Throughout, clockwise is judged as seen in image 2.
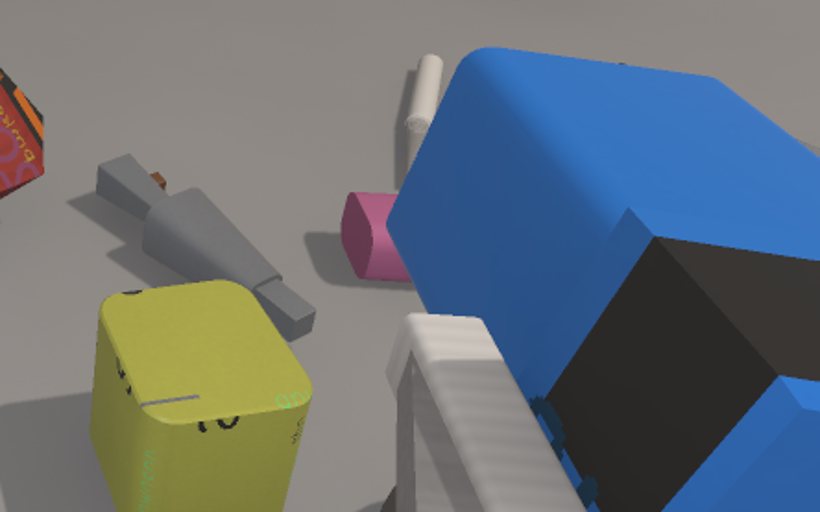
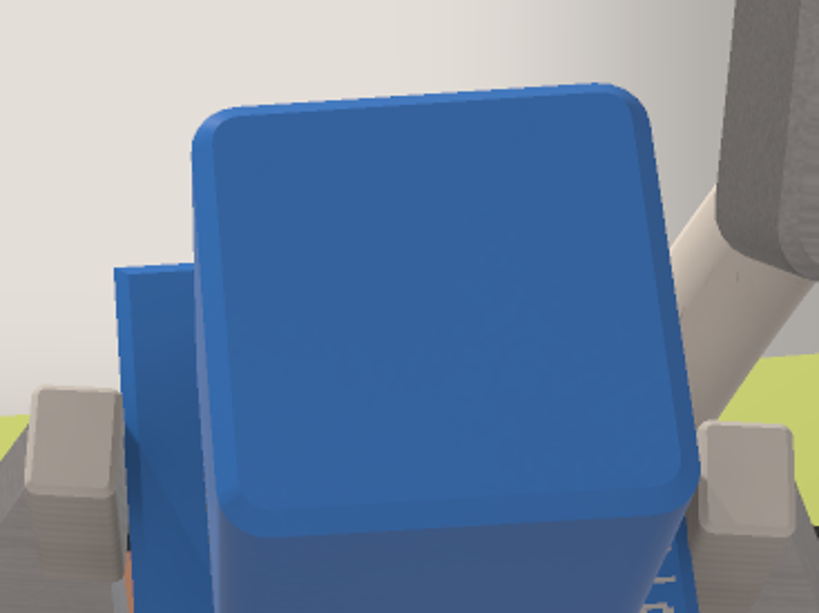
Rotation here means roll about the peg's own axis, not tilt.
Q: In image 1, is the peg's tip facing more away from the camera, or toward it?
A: Away
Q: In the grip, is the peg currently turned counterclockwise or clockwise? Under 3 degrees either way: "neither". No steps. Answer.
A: Counterclockwise
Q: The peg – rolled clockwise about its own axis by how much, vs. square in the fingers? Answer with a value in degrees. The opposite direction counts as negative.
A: -7
